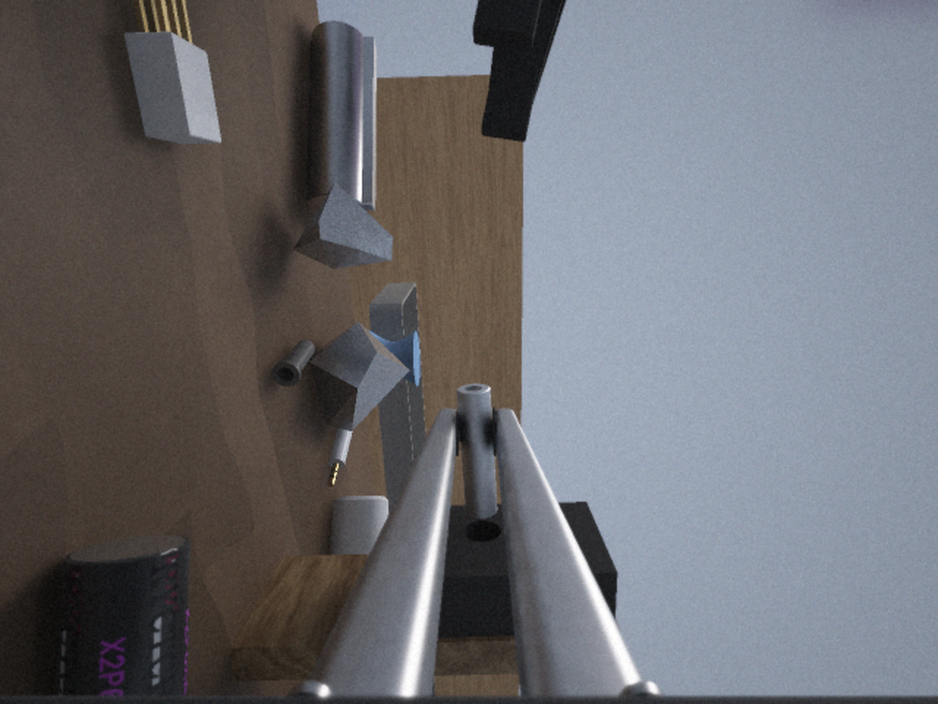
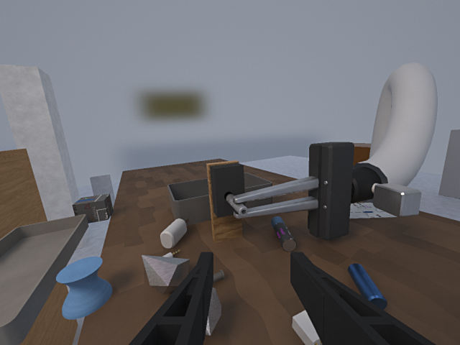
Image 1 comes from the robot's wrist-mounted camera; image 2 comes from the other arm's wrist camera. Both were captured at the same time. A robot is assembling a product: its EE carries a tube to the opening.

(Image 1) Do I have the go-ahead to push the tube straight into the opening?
No. Swing the tube's rear end 2.1° right, pivoting on its leading end. Then guide it straight in.
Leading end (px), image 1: (481, 509)
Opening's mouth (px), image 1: (482, 530)
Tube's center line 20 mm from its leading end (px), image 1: (478, 458)
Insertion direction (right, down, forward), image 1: [0.03, 0.97, 0.23]
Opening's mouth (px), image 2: (228, 196)
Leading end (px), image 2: (230, 198)
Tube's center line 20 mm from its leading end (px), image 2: (235, 203)
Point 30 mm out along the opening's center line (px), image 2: (236, 203)
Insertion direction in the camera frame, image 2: [-0.33, -0.19, 0.92]
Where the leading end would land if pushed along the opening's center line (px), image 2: (228, 196)
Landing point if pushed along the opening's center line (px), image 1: (482, 529)
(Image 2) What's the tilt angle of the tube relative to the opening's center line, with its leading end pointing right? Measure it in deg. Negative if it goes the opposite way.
-0.7
